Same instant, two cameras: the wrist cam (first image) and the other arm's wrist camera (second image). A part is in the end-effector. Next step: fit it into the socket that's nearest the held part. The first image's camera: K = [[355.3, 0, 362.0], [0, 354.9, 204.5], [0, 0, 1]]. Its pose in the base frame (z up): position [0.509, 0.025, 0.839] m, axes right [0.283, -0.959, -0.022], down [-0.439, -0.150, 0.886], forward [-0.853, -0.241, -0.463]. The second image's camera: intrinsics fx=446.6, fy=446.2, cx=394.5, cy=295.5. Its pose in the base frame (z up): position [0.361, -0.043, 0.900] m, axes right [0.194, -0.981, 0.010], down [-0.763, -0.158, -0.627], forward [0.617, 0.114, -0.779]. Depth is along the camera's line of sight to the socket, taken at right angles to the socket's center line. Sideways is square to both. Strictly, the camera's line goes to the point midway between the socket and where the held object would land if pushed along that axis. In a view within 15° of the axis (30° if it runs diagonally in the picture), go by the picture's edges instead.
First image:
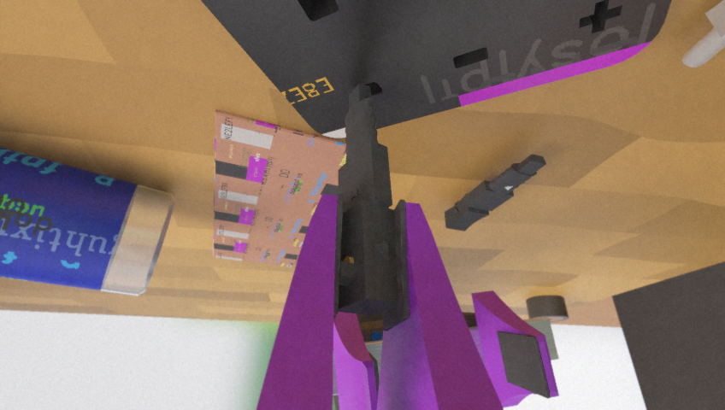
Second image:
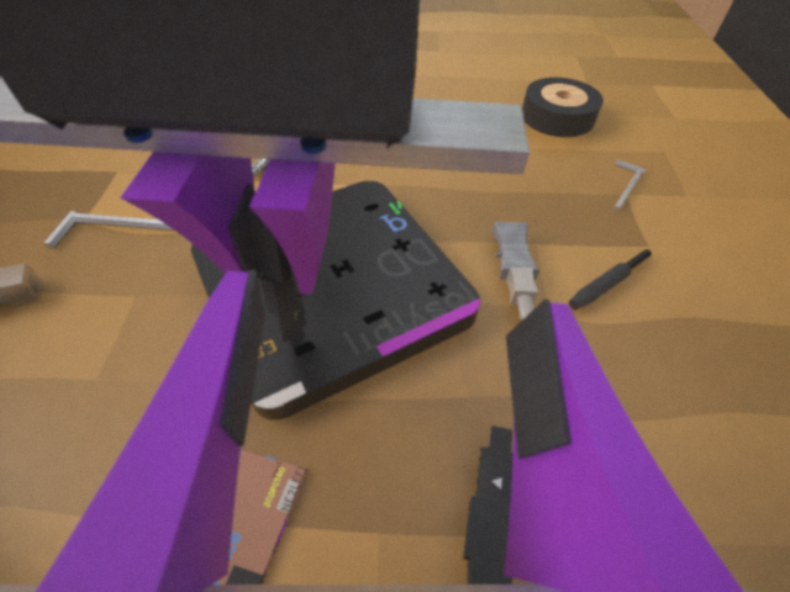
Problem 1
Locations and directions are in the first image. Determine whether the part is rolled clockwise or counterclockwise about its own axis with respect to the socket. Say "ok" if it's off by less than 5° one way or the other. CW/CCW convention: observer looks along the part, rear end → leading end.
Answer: counterclockwise

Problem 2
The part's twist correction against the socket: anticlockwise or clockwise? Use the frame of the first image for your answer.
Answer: The twist correction is clockwise.

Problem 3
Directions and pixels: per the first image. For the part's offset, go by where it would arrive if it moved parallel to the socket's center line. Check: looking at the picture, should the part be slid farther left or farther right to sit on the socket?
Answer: Farther right

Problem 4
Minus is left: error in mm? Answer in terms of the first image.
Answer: -3 mm

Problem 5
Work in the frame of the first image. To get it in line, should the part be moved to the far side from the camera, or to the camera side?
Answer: To the far side from the camera, 1 mm.

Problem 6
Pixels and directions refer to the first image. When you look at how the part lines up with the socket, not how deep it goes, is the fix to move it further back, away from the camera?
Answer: Yes

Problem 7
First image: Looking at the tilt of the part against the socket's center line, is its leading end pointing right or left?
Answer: left

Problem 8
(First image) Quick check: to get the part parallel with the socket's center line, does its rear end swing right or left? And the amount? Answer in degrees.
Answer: left, 3°

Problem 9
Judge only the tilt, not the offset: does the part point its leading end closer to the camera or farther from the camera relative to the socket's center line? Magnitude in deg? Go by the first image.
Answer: farther, 2°

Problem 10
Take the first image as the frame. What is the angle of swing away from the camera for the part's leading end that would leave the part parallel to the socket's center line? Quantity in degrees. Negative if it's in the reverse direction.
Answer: -2
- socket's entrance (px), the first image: (368, 90)
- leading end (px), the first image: (358, 92)
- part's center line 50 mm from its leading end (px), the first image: (366, 264)
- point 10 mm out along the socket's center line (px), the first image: (367, 117)
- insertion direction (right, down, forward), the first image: [0.02, -0.89, 0.46]
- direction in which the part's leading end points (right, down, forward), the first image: [-0.04, -0.87, 0.49]
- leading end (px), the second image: (295, 341)
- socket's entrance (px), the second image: (304, 348)
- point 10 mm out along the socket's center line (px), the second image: (299, 332)
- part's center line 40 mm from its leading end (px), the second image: (281, 261)
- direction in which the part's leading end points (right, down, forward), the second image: [-0.07, 0.65, 0.76]
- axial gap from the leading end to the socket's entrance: 0.002 m
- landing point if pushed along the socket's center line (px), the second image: (296, 345)
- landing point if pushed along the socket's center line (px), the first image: (358, 86)
